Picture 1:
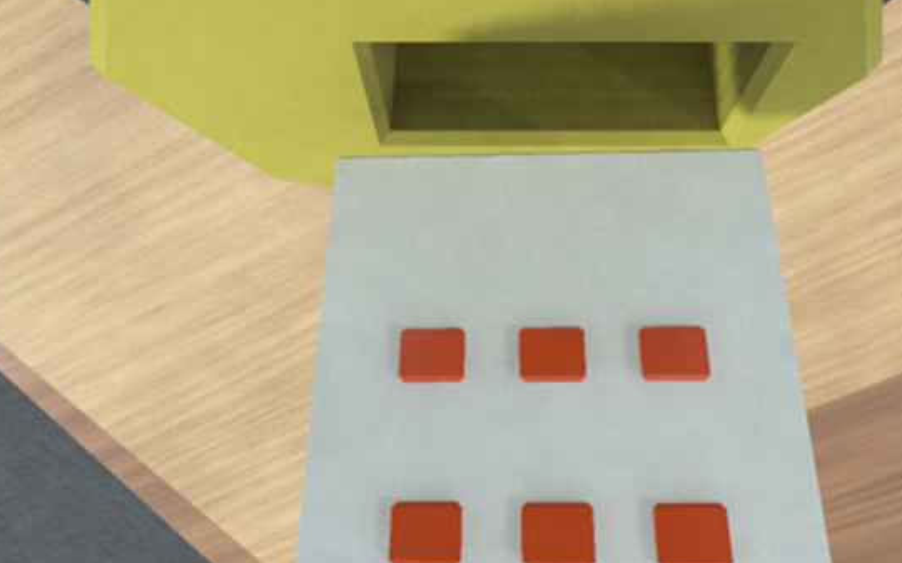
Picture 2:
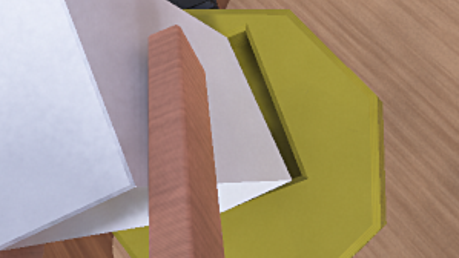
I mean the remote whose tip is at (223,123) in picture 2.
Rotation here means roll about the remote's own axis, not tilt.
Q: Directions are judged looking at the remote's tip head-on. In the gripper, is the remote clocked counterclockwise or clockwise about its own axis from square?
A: clockwise
